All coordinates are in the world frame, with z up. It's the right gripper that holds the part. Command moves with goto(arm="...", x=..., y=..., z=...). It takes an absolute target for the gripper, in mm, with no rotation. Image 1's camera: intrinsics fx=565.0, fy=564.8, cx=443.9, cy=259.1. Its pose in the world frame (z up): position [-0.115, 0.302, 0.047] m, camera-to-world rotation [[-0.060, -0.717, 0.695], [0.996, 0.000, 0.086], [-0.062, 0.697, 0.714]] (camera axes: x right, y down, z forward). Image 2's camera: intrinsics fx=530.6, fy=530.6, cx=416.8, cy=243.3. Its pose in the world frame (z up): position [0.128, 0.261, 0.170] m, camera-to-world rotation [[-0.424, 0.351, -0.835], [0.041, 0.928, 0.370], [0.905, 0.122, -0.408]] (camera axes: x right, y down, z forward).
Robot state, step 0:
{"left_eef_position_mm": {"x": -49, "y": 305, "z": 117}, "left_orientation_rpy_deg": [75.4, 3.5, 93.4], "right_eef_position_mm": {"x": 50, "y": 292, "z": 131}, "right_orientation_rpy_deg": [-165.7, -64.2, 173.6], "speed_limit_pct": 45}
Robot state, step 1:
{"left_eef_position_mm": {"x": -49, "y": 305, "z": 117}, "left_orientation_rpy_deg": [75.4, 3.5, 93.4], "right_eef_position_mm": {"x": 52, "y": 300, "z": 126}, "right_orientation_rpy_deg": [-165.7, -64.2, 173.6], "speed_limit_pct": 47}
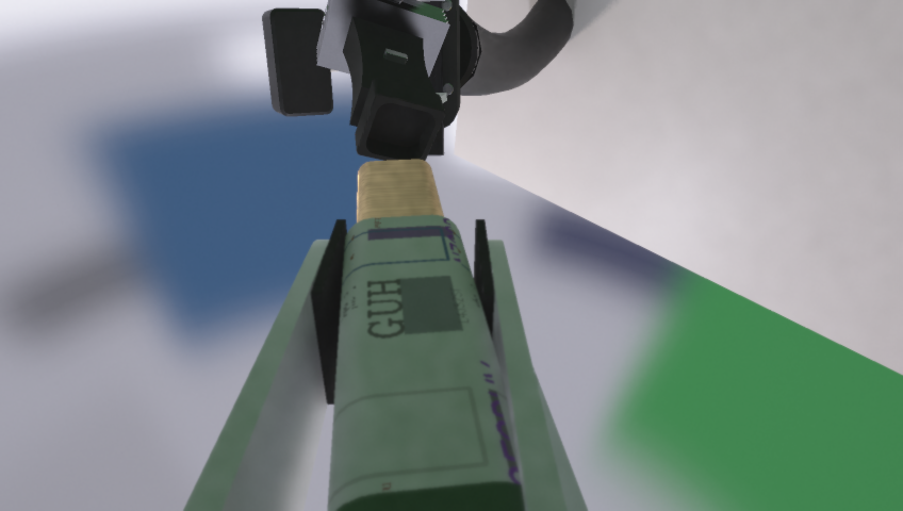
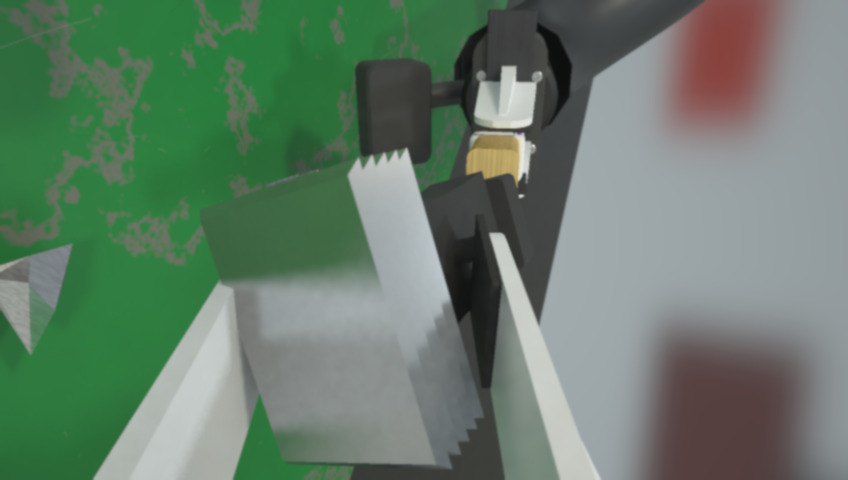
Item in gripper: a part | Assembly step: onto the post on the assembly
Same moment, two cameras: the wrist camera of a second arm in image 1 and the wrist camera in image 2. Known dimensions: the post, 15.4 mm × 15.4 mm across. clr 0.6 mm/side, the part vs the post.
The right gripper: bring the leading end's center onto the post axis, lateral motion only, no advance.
goto(arm="right", x=52, y=297, z=126)
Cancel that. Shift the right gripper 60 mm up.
goto(arm="right", x=52, y=300, z=186)
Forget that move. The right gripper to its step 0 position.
goto(arm="right", x=50, y=292, z=131)
